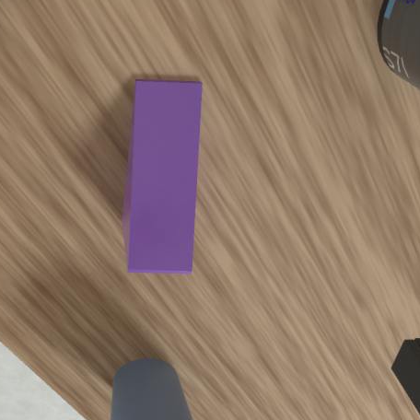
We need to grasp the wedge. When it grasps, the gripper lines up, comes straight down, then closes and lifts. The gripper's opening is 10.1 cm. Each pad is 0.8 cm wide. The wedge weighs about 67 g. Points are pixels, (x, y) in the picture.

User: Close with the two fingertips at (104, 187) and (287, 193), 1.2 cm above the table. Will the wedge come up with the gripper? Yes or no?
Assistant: Yes
